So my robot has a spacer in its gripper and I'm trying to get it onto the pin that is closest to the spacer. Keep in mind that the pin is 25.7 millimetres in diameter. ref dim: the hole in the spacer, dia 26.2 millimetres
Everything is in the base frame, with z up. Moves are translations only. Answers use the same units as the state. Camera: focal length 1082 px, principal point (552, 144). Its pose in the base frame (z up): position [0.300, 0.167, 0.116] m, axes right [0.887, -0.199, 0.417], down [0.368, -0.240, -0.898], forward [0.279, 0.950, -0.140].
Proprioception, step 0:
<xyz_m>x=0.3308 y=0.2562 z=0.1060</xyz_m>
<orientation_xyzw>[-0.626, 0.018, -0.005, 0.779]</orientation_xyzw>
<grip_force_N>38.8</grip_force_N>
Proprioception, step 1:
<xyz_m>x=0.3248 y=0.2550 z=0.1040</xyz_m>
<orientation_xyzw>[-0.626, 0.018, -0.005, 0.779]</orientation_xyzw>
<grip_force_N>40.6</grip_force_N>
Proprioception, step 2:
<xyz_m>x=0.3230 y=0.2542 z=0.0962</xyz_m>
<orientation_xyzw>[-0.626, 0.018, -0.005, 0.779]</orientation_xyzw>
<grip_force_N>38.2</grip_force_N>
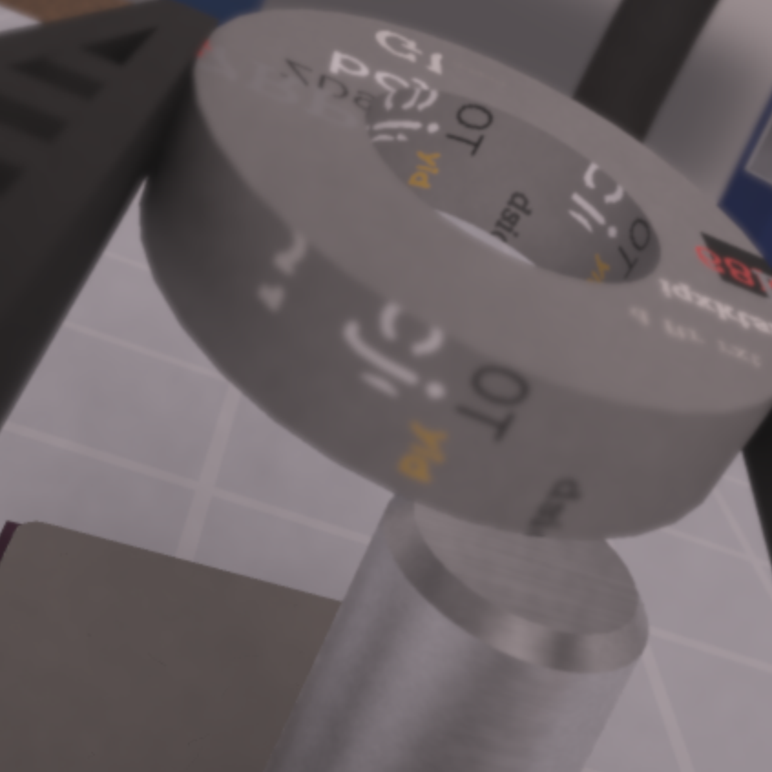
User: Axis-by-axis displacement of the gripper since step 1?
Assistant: x=-0.0018 y=-0.0008 z=-0.0078

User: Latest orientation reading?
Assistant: [-0.626, 0.018, -0.005, 0.779]

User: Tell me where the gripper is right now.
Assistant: x=0.3230 y=0.2542 z=0.0962
